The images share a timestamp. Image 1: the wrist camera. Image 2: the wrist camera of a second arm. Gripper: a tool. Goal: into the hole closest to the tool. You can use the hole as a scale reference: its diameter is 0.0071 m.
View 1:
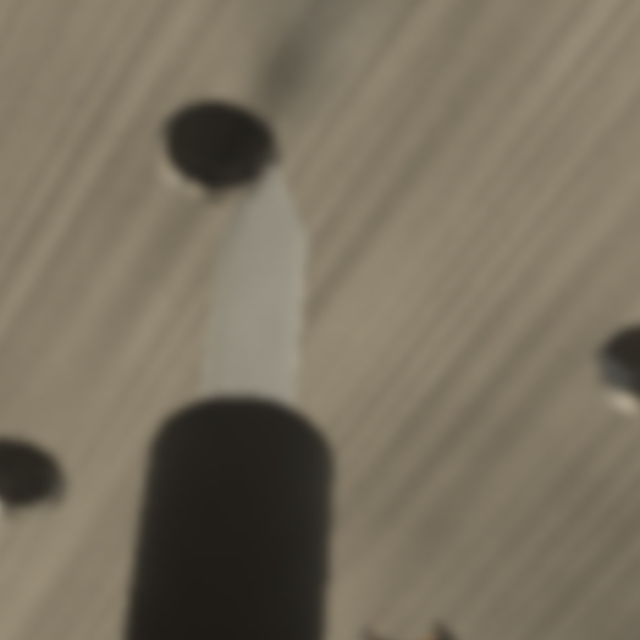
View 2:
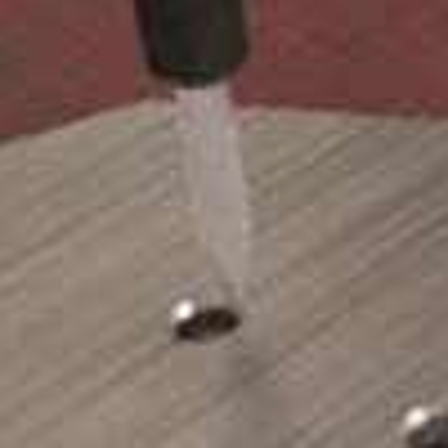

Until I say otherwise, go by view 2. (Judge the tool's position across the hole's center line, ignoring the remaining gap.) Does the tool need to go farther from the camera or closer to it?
Farther from the camera, by 1 mm.
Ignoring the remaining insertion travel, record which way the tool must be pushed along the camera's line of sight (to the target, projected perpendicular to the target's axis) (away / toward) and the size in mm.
Away, 1 mm
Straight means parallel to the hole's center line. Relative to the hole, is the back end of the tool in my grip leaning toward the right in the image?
Yes
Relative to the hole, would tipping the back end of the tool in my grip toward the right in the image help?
No
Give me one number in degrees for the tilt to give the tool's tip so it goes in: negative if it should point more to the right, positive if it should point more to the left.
-2°
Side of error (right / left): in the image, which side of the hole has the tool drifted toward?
Right
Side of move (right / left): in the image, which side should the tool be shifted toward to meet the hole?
Left
